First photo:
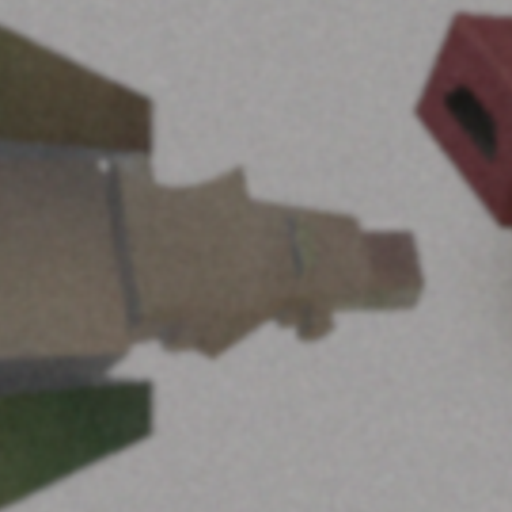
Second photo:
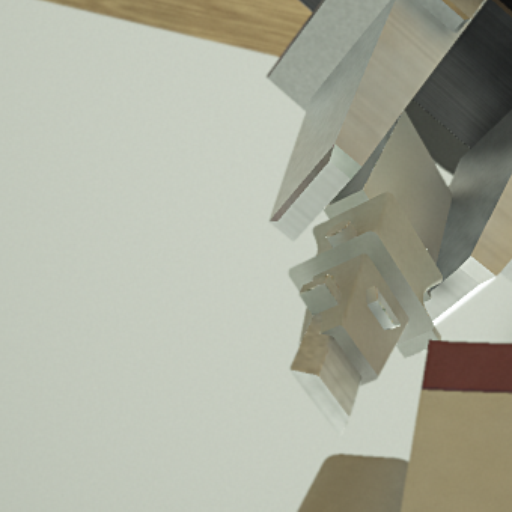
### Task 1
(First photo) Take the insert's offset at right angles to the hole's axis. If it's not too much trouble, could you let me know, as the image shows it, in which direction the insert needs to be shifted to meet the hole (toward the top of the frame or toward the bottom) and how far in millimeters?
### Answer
Toward the top of the frame, 11.2 mm

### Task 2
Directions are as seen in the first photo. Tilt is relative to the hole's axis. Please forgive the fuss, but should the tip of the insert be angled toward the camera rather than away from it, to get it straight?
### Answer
Yes

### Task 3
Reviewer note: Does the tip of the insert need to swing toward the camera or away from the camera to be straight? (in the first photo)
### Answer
The tip needs to swing 2° toward the camera.

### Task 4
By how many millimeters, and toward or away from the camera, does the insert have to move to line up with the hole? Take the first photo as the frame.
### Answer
7.3 mm toward the camera.

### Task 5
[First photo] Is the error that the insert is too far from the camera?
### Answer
Yes

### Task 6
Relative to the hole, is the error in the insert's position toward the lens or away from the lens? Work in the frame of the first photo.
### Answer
Away from the lens

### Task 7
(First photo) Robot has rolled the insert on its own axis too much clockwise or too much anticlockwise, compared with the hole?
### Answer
clockwise

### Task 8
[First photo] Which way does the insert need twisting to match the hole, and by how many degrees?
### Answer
Counterclockwise, 30°

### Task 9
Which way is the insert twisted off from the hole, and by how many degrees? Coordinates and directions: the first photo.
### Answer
Clockwise, 30°
